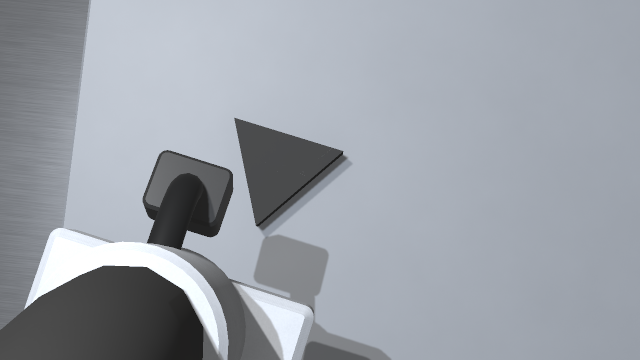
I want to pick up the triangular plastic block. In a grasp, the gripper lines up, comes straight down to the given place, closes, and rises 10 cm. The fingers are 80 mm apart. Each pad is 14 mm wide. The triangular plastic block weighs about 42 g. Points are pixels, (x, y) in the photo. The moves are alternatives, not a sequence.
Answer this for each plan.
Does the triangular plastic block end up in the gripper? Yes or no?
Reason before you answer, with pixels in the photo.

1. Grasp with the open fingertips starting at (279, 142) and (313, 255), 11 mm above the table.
Way in: a finger hits the triangular plastic block at (287, 136).
Answer: No

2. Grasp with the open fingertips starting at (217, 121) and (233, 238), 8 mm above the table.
Way in: clear.
Between the pads: nothing. They close 6 mm to the side of it.
Answer: No
